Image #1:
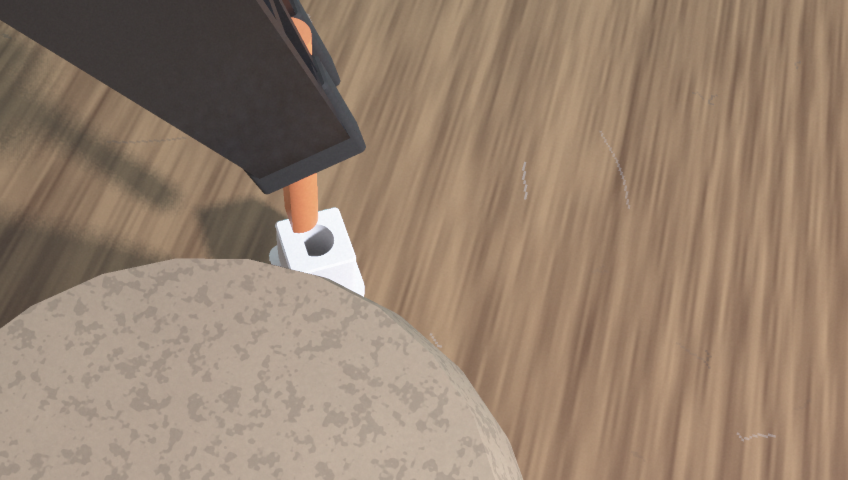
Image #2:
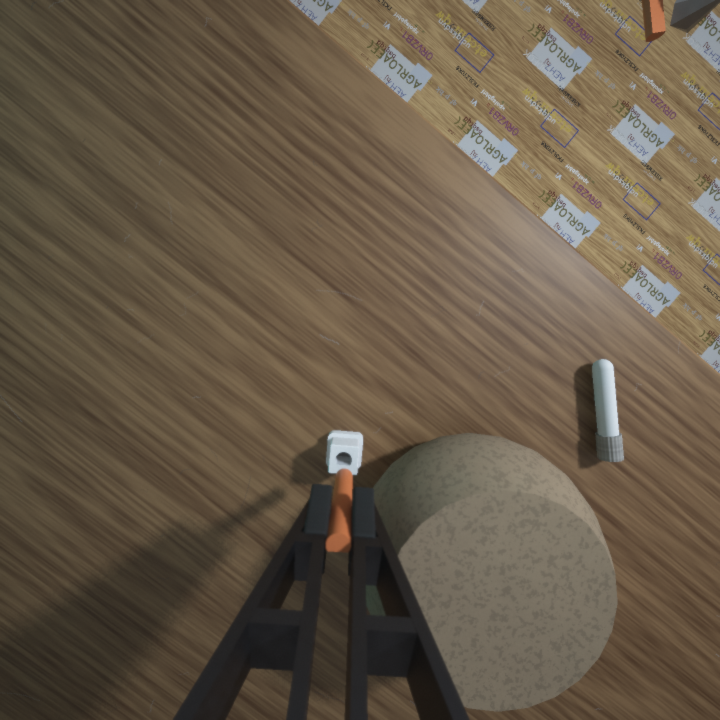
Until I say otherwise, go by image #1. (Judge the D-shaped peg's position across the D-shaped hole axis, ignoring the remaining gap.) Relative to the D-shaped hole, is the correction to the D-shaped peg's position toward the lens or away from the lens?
Away from the lens
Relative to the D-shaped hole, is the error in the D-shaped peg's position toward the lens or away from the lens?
Toward the lens
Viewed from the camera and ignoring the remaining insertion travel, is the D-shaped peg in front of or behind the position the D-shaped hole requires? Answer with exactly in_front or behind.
in_front
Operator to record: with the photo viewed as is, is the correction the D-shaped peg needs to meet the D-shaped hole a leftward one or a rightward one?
Rightward
